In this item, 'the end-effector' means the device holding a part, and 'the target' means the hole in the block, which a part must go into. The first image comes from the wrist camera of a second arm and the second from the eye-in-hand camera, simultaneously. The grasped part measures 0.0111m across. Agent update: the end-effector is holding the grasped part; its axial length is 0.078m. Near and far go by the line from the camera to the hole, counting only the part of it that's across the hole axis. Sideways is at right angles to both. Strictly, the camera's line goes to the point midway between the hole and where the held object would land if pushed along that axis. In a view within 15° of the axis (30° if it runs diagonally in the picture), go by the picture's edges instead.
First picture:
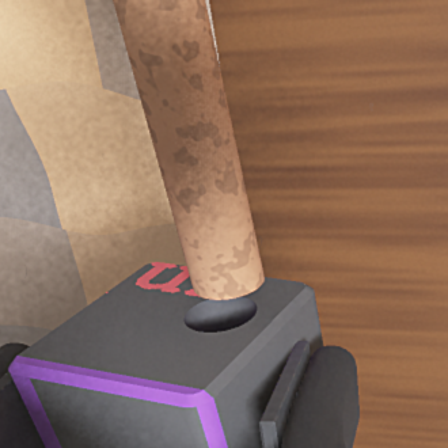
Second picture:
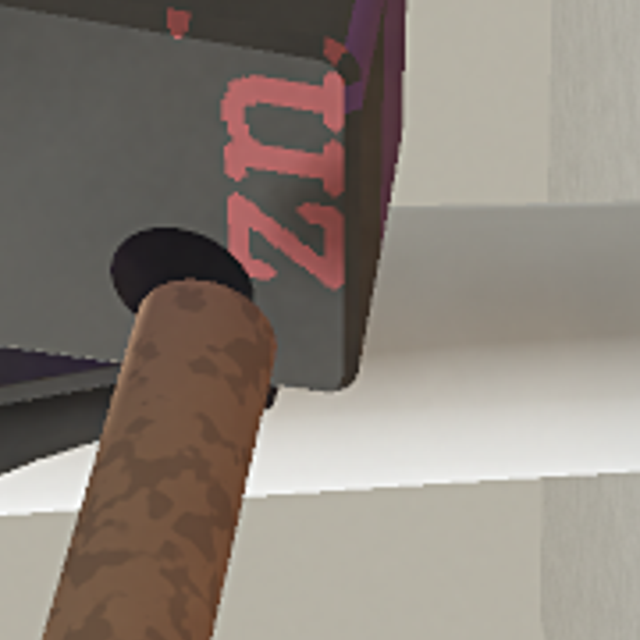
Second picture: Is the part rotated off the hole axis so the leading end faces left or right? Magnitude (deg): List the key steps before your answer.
Leading end at (207, 335)
30 mm back along its center line: (138, 602)
If it were straight, that would be at (138, 602)
The difference has a component of 0.0 px left
At about 14.65 px/mm, that's 0.0 / 14.65 = 0.0 mm
Its back end leans asin(0.0 / 30) = 0° that way
=> 0°
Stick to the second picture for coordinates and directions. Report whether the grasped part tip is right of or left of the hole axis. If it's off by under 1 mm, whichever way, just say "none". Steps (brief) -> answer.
Leading end at (207, 335), hole at (183, 285)
Gap along the axis ≈ 4.5 mm
Pushed straight in, it lands at (216, 300)
Its miss has a component of 35.9 px right
Scale that way ≈ 12.95 px/mm
Offset = 35.9 / 12.95 = 2.8 mm
=> right
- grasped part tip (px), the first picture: (229, 282)
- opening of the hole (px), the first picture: (221, 313)
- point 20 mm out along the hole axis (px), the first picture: (190, 196)
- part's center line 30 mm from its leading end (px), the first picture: (182, 90)
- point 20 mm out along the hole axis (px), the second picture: (137, 451)
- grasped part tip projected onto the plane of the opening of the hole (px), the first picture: (235, 306)
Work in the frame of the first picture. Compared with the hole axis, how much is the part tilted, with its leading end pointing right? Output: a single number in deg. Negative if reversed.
0
